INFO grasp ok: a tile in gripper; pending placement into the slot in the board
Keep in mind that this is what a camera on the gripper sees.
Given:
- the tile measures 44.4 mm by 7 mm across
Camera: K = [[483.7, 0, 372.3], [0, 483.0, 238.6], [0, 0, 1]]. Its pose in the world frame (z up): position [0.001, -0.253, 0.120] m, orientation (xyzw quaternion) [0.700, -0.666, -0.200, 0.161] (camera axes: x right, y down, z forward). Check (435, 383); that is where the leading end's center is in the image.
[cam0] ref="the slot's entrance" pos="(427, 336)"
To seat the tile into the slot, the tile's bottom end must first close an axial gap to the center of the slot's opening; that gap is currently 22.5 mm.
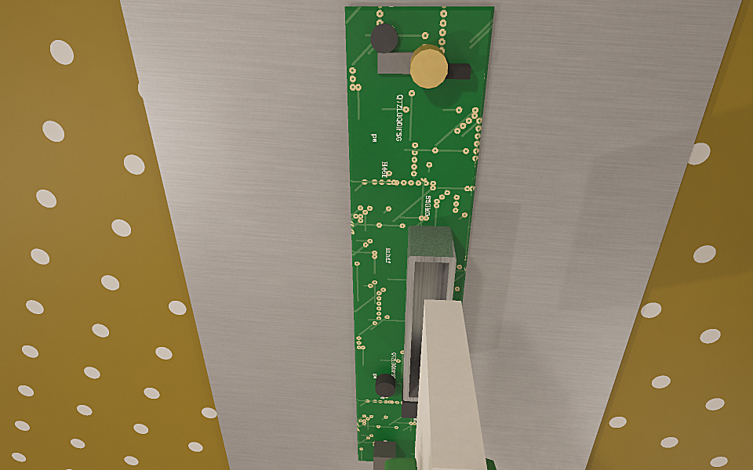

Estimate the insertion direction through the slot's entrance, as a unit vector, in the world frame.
[0.00, 0.00, -1.00]

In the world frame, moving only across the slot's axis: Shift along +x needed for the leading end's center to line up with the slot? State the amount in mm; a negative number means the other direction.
-6.4

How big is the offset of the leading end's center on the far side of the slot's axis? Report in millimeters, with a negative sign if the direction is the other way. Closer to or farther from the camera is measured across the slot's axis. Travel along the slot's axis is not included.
-6.3

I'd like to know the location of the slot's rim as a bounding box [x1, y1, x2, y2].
[408, 261, 449, 398]

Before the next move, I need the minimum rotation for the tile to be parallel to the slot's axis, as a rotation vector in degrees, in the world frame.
[0, 0, 0]

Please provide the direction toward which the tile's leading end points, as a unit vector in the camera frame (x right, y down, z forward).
[0.07, -0.49, 0.87]

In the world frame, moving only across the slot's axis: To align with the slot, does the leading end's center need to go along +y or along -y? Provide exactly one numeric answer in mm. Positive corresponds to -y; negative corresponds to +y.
-0.5

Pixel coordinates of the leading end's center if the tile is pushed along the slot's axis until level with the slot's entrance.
(431, 316)

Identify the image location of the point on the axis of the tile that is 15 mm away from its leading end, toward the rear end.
(439, 443)

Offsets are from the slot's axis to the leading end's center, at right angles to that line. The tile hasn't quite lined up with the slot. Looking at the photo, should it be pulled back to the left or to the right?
It should be pulled back to the left.

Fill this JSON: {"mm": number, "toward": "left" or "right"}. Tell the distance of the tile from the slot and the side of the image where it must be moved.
{"mm": 1.3, "toward": "left"}

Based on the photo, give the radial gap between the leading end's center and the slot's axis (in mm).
6.4 mm
